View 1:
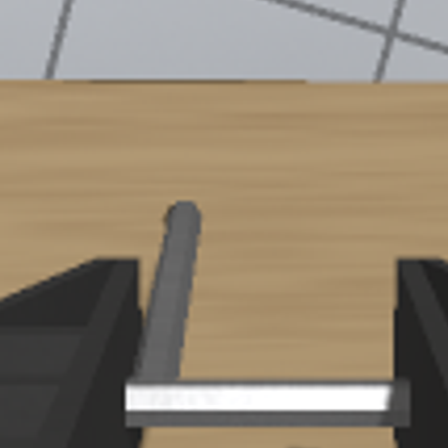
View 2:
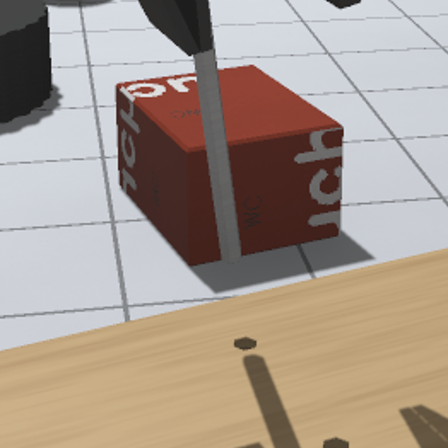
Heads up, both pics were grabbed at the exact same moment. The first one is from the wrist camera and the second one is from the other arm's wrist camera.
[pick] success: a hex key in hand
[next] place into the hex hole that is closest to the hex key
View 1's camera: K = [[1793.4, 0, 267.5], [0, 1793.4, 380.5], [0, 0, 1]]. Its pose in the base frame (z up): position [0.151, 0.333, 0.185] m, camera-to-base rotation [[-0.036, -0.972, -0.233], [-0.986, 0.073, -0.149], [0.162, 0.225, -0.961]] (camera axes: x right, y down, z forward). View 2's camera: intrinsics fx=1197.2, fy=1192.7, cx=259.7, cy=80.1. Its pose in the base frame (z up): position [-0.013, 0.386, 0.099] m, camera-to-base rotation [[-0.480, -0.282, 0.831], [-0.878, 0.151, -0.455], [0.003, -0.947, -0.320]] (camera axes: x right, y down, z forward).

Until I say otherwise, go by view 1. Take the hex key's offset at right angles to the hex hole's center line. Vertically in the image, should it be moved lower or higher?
Lower
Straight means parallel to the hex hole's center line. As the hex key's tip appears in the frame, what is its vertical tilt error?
Tip tilted up
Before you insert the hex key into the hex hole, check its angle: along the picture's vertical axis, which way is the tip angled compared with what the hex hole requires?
Up
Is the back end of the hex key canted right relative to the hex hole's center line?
no
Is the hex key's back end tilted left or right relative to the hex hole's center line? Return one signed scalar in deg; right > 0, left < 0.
-9
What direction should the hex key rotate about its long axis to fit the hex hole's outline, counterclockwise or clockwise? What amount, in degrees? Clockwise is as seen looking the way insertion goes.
Unclear from this view: probably between 8° clockwise and 21° counterclockwise. I'd look again from closer, or from another side.
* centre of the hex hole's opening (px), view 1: (180, 221)
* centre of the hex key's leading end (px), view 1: (185, 215)
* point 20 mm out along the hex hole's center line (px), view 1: (205, 252)
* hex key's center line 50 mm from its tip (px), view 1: (153, 389)
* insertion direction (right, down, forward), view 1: [-0.16, -0.22, 0.96]
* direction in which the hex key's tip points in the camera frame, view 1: [0.00, -0.32, 0.95]
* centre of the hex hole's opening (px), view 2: (245, 343)
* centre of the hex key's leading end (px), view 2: (231, 258)
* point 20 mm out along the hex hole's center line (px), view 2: (245, 220)
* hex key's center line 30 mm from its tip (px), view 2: (207, 77)
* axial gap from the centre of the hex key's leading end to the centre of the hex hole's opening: 13 mm
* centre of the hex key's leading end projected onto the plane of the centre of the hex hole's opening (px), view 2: (232, 337)
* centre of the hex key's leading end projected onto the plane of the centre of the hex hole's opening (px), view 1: (170, 198)
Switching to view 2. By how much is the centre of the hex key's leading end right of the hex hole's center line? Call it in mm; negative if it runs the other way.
-2
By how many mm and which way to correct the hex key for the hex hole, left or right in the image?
2 mm right
